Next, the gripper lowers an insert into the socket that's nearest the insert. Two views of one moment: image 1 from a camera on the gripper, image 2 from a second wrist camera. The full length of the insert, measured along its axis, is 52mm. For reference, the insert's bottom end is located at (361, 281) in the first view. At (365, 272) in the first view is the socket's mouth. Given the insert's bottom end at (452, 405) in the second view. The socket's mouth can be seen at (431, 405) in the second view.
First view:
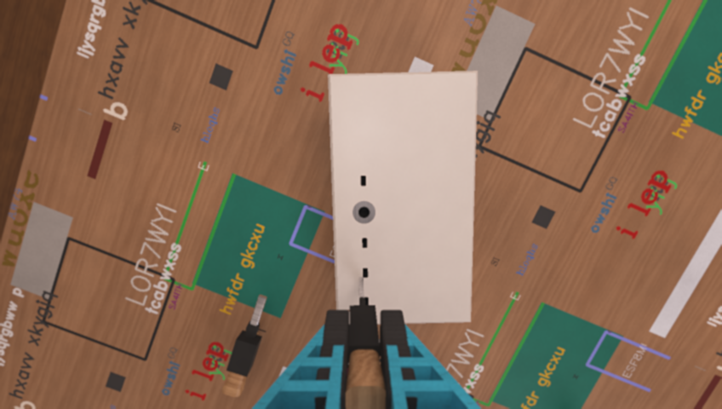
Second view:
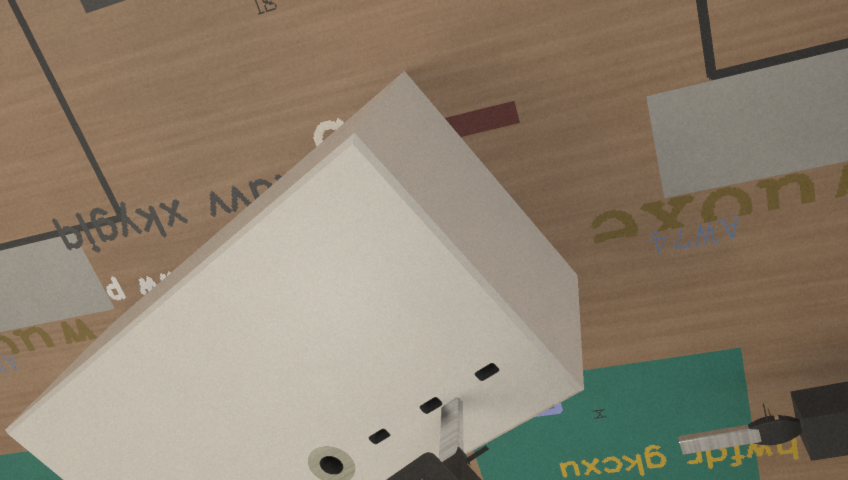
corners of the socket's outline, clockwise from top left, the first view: (362, 267), (367, 267), (368, 277), (362, 277)
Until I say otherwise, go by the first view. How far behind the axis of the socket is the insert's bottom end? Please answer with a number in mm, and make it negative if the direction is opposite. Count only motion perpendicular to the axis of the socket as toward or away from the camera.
+3
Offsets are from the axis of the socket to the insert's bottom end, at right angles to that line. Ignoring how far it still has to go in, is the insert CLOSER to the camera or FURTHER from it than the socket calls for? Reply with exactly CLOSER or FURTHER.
FURTHER
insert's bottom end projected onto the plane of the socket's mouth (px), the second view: (452, 404)
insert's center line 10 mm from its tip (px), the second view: (451, 441)
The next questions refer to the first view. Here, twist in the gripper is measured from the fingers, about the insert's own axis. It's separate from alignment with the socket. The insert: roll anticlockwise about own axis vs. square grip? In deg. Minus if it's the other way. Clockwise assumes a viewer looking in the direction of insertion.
0
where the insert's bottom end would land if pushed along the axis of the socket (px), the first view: (361, 280)
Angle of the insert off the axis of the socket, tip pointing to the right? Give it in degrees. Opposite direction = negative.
-1
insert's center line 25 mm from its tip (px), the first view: (362, 324)
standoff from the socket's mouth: 0 mm
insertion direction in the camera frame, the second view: [0.15, -0.44, 0.88]
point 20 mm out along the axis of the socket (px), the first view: (366, 294)
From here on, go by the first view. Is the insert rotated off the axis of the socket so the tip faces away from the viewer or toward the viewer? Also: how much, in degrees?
9° toward
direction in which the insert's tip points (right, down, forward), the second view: [0.04, -0.33, 0.94]
